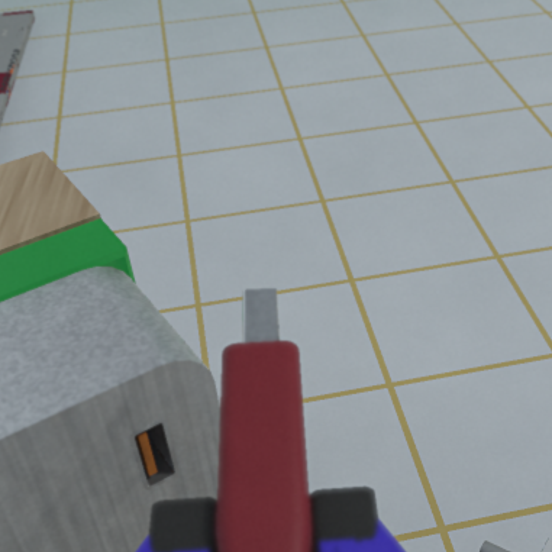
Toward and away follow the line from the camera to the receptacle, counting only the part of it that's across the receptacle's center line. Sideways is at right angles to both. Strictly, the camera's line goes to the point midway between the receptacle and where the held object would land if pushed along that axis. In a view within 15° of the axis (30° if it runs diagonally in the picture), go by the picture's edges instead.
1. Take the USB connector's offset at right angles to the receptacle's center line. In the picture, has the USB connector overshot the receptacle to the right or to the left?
It has overshot to the right.
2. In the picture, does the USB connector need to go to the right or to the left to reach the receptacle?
It needs to go to the left.
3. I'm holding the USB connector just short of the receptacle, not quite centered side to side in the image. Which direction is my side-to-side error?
Rightward.
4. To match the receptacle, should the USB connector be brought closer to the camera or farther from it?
Farther
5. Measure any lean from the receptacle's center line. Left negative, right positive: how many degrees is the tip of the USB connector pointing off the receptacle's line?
29°
